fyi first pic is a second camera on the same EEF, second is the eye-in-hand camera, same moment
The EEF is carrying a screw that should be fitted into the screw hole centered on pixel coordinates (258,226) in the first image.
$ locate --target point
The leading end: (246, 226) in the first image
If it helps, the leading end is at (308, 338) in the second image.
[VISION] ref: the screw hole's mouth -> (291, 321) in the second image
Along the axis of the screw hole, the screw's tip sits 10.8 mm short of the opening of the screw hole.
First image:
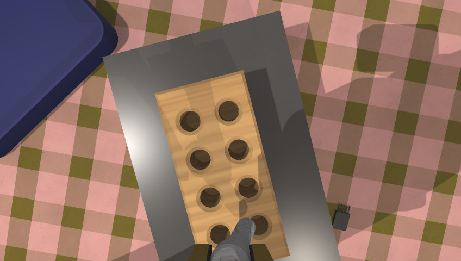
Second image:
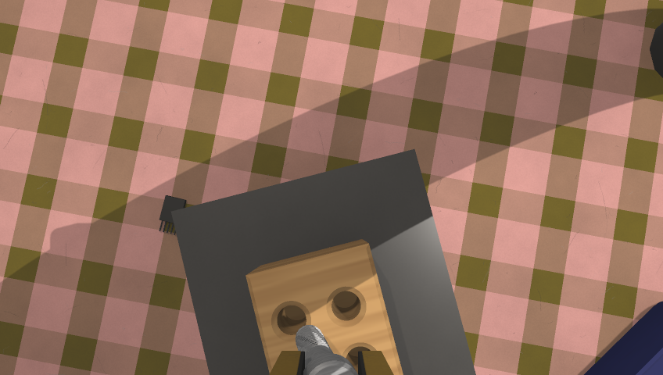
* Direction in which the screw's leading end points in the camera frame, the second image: [-0.18, 0.02, 0.98]
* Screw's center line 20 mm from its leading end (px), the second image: (317, 356)
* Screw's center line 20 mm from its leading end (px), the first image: (240, 240)
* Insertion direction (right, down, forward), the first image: [0.00, -0.07, 1.00]
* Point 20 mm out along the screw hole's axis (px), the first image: (261, 240)
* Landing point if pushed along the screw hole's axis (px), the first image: (245, 219)

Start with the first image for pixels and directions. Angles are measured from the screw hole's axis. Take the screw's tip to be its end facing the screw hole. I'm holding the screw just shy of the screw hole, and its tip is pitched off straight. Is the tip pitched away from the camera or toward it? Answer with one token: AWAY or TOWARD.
AWAY

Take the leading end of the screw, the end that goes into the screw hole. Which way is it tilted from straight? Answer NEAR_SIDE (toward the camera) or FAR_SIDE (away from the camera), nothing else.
FAR_SIDE
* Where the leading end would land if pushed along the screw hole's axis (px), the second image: (310, 331)

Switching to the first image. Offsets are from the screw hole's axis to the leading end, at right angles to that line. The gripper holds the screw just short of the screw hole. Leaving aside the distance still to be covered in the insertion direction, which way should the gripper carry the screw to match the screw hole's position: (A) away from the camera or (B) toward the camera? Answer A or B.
A

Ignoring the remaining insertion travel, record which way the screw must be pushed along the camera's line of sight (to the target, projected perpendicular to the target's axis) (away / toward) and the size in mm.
Away, 4.9 mm
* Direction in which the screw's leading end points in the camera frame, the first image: [0.18, -0.02, 0.98]
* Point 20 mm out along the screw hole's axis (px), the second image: (286, 333)

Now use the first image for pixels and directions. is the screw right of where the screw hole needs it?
no

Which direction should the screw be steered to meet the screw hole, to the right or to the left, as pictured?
It should be steered to the right.
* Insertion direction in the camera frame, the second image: [0.00, 0.07, 1.00]

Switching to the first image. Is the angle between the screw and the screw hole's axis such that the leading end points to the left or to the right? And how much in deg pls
Right, 10 degrees

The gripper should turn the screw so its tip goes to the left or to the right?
So the tip goes to the left.
